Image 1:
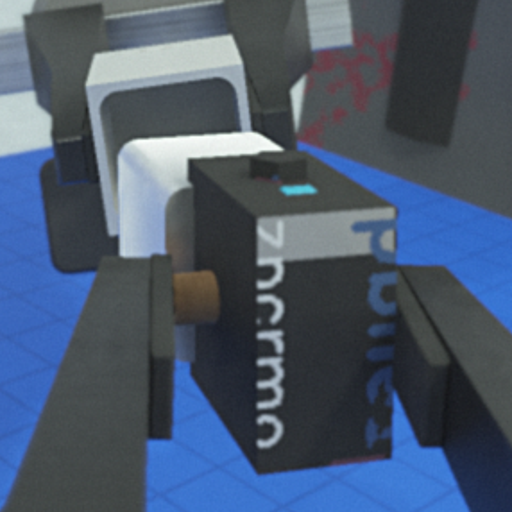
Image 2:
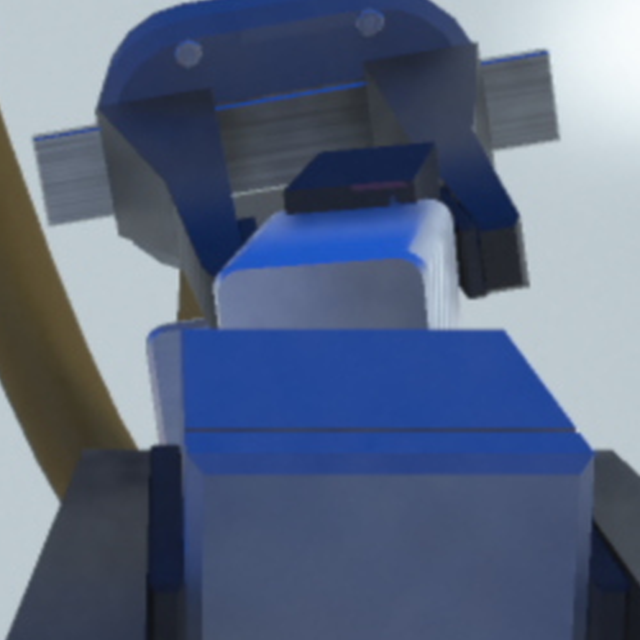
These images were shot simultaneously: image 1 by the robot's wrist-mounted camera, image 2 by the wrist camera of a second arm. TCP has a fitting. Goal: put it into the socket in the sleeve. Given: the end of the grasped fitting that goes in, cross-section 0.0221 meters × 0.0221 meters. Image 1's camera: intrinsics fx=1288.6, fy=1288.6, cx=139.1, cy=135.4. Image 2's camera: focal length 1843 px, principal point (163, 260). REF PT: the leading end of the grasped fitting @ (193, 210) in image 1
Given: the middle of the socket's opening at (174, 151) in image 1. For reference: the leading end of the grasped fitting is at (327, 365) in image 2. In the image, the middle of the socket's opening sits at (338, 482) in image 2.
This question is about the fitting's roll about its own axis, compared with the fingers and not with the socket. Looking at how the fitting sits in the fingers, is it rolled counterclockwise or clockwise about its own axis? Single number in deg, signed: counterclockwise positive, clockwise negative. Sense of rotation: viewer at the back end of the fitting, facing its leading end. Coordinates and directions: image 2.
+3
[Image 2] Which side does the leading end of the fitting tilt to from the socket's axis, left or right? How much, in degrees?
left, 13°
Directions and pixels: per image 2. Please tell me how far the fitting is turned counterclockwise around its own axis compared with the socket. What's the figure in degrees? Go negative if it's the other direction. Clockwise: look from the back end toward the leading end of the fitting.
-7
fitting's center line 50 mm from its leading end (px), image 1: (313, 329)
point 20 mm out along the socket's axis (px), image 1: (176, 181)
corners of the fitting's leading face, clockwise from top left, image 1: (119, 143), (263, 133), (263, 274), (122, 286)
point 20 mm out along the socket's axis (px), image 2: (319, 412)
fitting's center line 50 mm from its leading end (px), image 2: (384, 259)
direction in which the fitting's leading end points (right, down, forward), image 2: [-0.23, 0.21, -0.95]
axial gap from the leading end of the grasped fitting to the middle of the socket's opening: 33.9 mm
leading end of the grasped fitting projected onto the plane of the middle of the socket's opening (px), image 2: (363, 473)
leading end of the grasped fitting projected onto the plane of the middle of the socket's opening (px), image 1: (187, 154)
